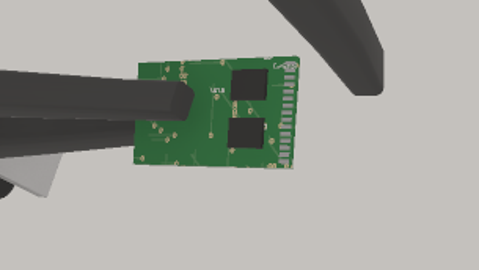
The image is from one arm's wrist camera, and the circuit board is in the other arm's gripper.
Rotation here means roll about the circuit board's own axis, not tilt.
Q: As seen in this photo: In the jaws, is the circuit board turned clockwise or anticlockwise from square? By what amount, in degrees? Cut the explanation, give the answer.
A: Anticlockwise, 17.7°
